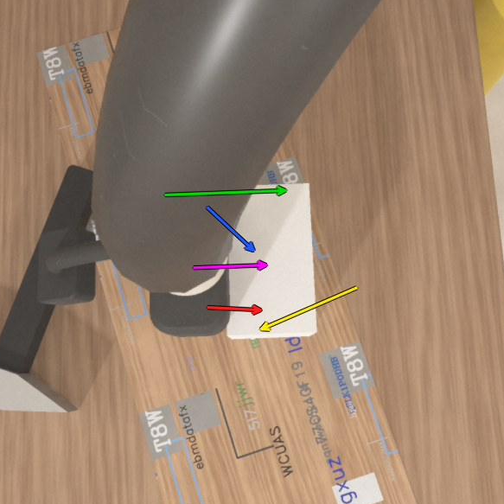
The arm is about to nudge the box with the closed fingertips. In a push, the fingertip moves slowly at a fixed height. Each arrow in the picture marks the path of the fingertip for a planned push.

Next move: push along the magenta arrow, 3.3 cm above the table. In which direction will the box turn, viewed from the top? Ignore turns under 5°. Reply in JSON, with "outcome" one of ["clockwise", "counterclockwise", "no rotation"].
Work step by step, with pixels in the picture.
The push goes from (194, 267) to (265, 265).
In the picture, it goes mostly right.
The center of mass is at (268, 265).
The push's line passes through the center of mass.
Pushing right, through the center of mass, slides it with almost no turn.
Answer: {"outcome": "no rotation"}
